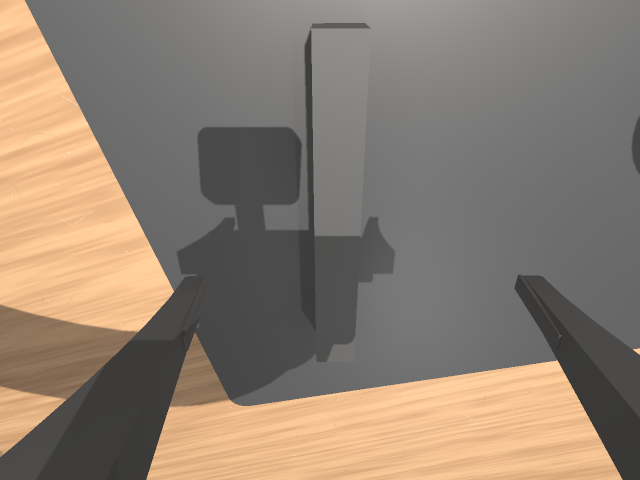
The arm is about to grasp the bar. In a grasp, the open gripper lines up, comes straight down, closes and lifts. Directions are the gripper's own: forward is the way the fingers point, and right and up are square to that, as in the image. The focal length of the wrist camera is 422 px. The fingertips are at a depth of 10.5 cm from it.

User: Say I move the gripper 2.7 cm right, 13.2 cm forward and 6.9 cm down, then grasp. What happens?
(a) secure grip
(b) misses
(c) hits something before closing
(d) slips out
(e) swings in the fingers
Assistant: c
